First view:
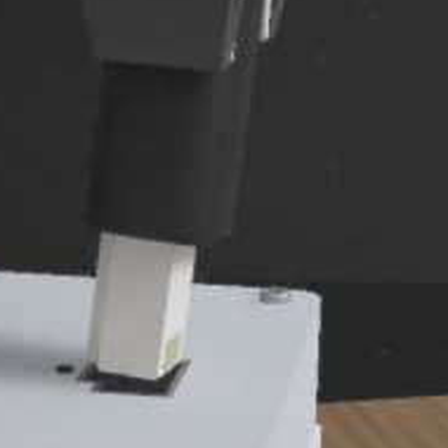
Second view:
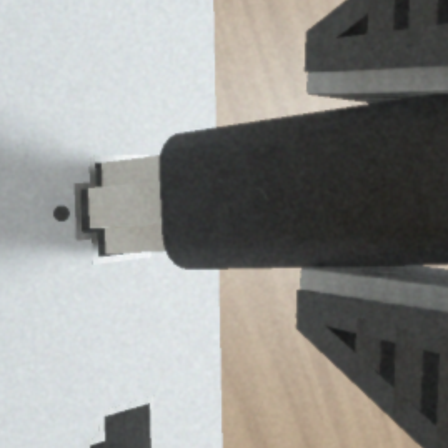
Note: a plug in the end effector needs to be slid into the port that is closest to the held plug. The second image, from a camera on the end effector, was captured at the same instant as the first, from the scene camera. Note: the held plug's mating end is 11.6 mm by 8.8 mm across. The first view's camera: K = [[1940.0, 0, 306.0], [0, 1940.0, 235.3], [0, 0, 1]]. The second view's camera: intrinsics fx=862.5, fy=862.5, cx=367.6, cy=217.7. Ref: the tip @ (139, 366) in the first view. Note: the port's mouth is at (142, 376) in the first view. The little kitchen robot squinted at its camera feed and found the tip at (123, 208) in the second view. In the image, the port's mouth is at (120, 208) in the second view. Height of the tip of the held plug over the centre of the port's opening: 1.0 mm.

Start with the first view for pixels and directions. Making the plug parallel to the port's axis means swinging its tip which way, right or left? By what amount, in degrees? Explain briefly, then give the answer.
Tip at (139, 366)
30 mm back along its center line: (175, 93)
If it were straight, that would be at (144, 94)
The difference has a component of 31.1 px right
At about 9.43 px/mm, that's 31.1 / 9.43 = 3.3 mm
Its rear end leans asin(3.3 / 30) = 6° that way, so its tip points left
So: Right, 6°
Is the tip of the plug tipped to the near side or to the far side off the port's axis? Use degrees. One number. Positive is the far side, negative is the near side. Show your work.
If it were straight, the plug would be seen about 73° from end-on
It's seen about 78° from end-on
Its rear end leans 78 - 73 = 5° to the far side, so its tip points to the near side
So: -5
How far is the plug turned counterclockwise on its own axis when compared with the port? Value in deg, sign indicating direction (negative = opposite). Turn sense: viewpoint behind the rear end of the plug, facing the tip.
-4
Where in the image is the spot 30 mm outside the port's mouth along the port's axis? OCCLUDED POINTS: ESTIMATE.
(147, 104)
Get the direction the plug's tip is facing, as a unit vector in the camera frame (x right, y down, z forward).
[-0.14, 0.98, 0.13]
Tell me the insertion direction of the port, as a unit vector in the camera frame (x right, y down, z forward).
[-0.04, 0.97, 0.23]
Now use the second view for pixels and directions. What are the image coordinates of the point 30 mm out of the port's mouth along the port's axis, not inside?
(280, 225)
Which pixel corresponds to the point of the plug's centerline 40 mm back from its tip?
(375, 186)
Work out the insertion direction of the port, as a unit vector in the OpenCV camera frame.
[-0.76, -0.07, 0.65]
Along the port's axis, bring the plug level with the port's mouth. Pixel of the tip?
(119, 207)
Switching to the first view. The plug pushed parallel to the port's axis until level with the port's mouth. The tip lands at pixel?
(139, 375)
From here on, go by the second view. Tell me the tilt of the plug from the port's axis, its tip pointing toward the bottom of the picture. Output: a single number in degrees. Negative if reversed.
7
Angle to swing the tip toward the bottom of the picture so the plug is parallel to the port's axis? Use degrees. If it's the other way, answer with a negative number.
-7
